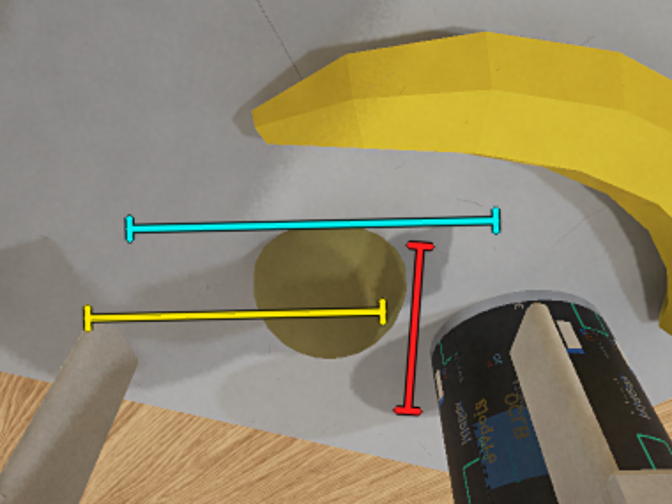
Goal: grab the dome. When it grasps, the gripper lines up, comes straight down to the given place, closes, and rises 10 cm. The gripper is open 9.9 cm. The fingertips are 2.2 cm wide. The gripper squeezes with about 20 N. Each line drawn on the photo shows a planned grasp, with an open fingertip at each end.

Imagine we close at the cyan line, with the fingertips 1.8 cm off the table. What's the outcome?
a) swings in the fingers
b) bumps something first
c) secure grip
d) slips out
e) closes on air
e
